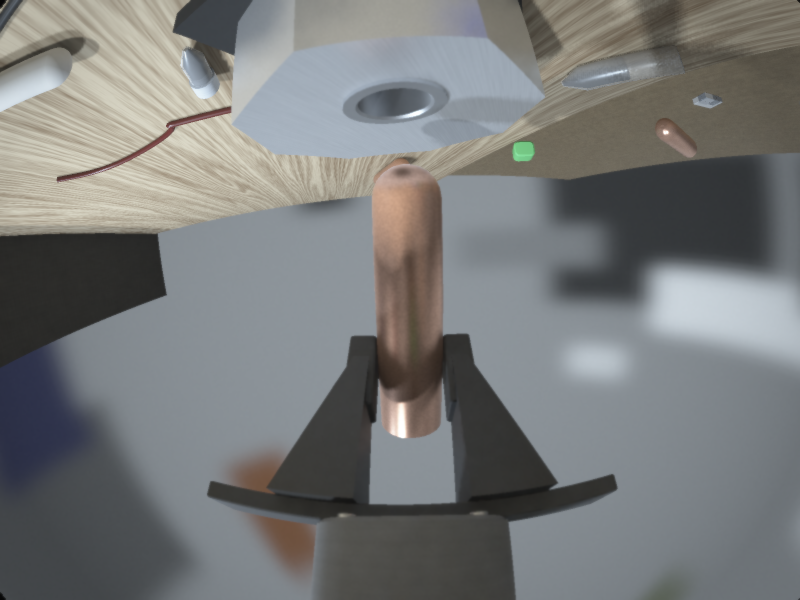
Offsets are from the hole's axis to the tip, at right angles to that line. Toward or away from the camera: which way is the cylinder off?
Away from the camera

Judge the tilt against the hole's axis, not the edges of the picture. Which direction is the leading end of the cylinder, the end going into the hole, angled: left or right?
right

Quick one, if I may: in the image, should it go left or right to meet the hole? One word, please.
left
